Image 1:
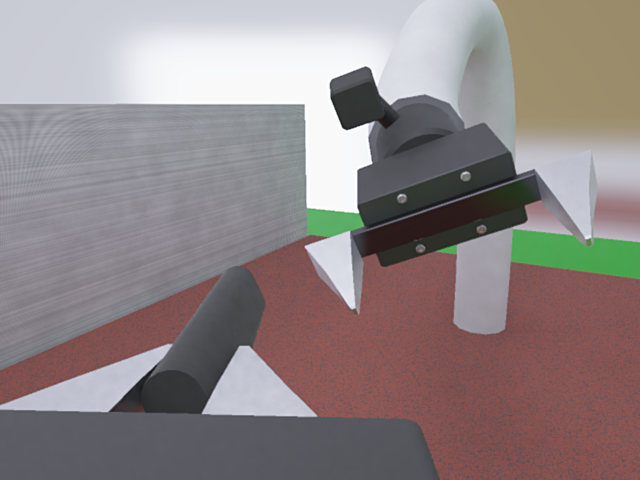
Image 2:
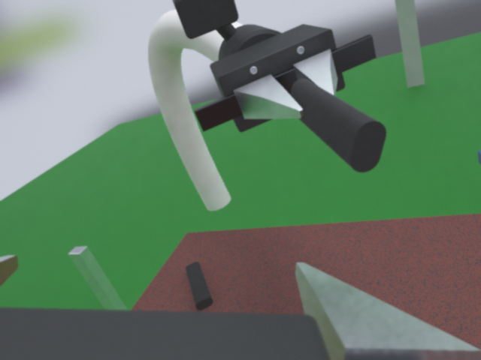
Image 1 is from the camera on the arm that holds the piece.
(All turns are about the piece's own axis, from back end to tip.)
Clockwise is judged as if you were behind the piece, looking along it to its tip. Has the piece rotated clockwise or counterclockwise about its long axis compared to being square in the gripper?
counterclockwise
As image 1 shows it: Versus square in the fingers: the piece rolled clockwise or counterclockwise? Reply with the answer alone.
counterclockwise
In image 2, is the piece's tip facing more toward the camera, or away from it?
toward
